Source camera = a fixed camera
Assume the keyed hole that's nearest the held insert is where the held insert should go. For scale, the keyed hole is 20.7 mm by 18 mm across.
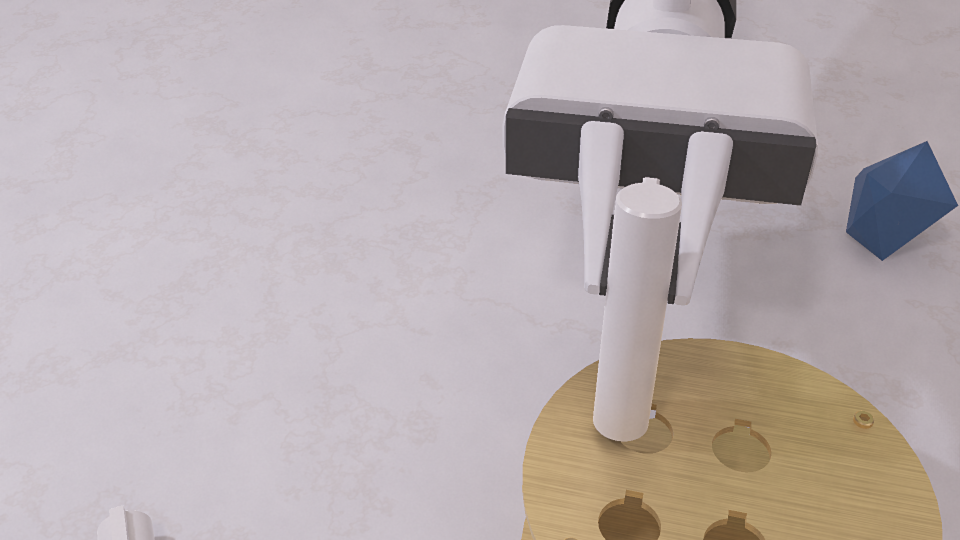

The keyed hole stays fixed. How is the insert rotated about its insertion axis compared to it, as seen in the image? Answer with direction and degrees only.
counterclockwise 3 degrees

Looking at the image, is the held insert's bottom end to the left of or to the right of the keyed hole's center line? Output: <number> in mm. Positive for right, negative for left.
-8

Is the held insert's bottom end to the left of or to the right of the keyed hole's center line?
Left

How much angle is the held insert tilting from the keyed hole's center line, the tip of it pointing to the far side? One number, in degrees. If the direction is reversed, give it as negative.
-5

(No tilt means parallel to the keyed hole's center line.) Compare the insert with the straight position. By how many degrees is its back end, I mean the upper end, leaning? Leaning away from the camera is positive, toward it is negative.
+5°
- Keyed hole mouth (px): (644, 430)
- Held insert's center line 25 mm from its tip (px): (628, 363)
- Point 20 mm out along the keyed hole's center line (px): (650, 387)
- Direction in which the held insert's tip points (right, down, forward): [-0.01, 0.81, 0.59]
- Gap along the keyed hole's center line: 2 mm
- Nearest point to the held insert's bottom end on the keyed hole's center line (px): (645, 426)
